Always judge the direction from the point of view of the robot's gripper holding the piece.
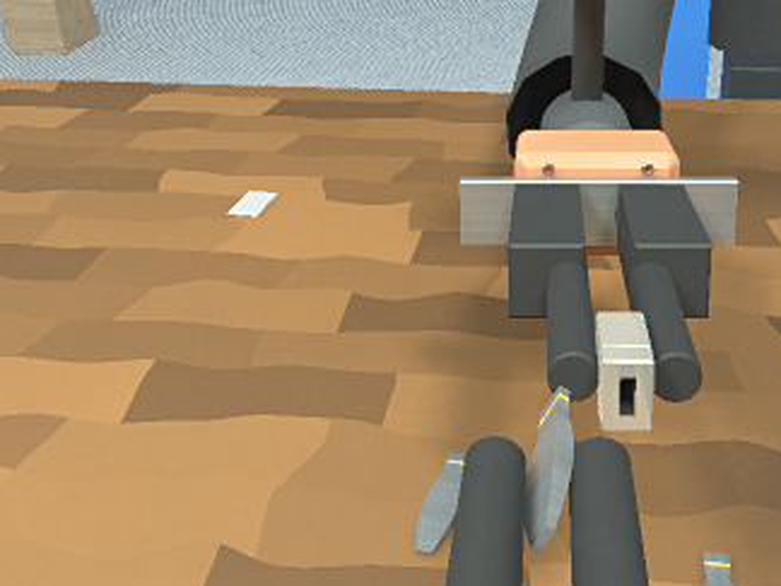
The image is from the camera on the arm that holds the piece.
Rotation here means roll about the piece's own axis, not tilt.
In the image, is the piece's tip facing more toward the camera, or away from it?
Away

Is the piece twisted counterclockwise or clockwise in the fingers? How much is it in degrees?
Clockwise, 31°
